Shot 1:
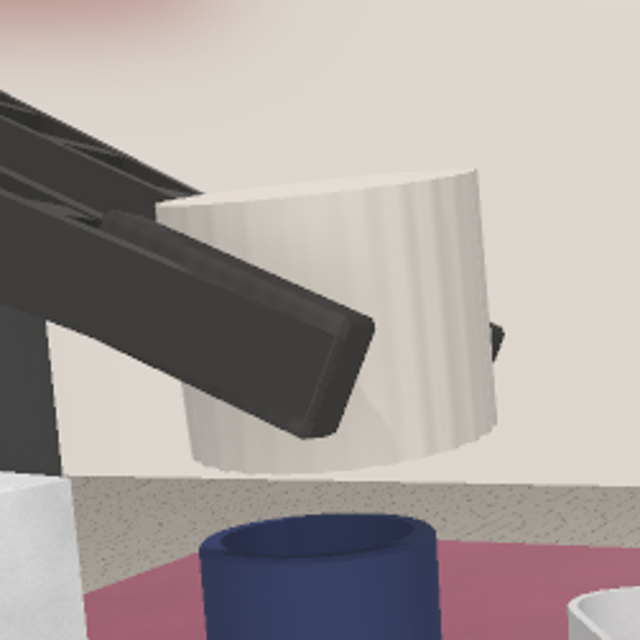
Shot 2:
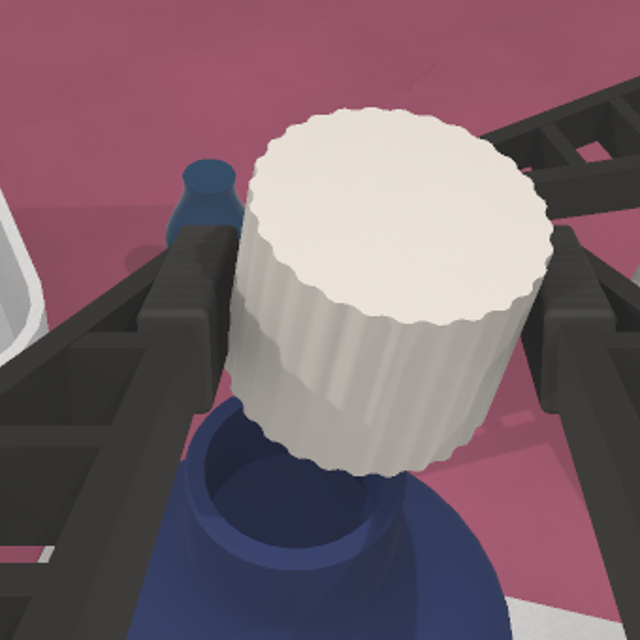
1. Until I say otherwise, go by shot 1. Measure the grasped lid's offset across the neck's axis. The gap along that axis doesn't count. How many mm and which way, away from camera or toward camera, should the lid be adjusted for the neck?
7 mm away from the camera.
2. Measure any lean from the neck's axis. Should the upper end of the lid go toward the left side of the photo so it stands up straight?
No
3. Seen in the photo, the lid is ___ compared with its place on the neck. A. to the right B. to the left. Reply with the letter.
A
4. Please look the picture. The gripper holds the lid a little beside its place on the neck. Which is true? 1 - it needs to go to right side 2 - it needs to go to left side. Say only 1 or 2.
2
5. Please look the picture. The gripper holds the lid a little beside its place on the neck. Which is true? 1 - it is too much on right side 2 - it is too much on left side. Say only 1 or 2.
1
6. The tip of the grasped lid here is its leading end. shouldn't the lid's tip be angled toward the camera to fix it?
yes
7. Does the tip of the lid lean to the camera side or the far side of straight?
It leans to the far side, by 5°.
